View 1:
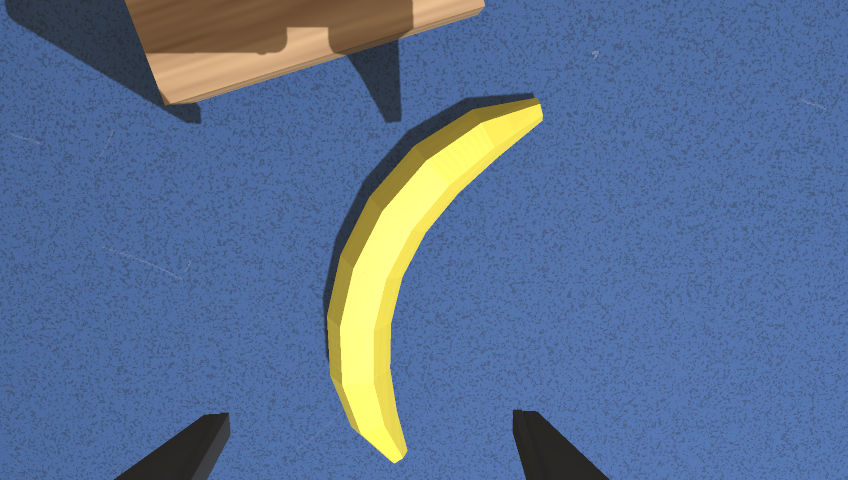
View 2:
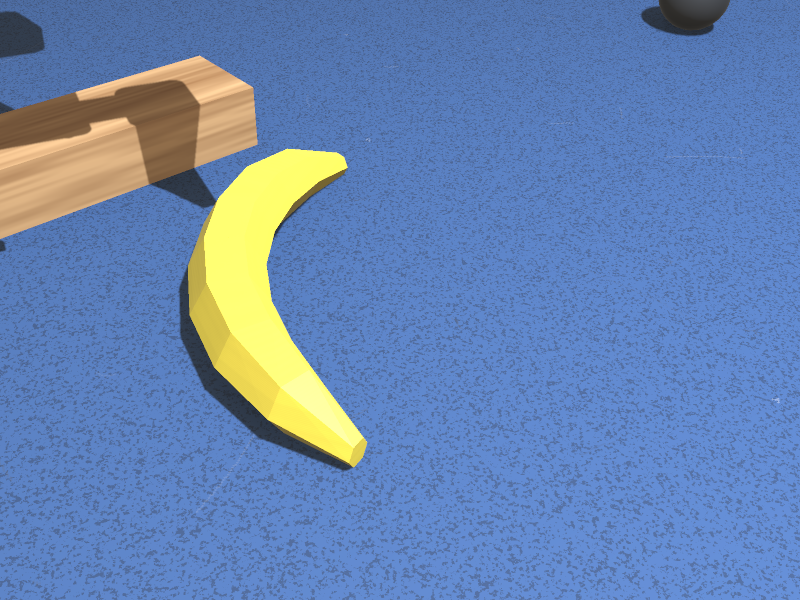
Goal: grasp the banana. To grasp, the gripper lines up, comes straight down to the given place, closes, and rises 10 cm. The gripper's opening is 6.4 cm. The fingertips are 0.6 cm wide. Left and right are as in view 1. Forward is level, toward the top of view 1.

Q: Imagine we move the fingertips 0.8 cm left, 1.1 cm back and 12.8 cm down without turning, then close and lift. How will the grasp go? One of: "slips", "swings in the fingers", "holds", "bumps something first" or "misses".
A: holds
